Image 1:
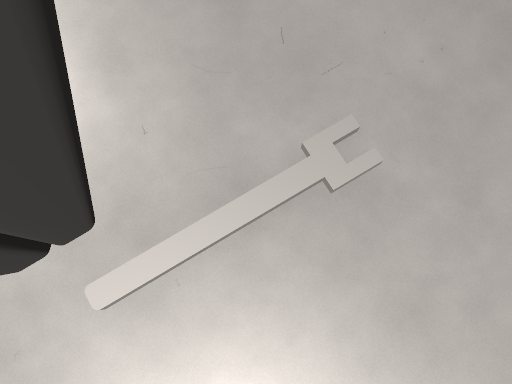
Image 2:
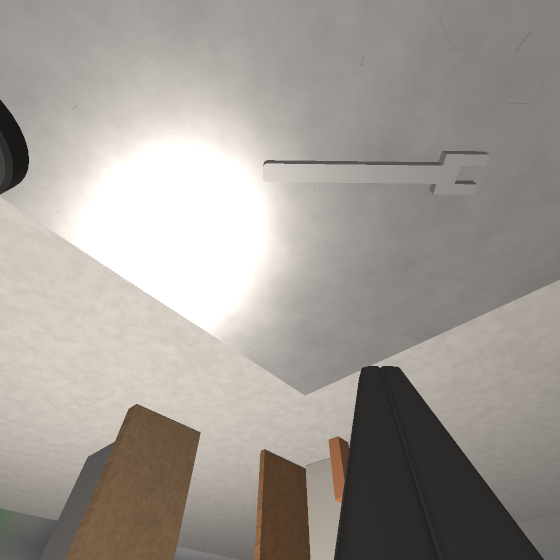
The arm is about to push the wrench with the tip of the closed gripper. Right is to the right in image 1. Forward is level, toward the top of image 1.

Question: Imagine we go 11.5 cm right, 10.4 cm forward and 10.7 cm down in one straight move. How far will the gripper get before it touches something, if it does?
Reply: All the way
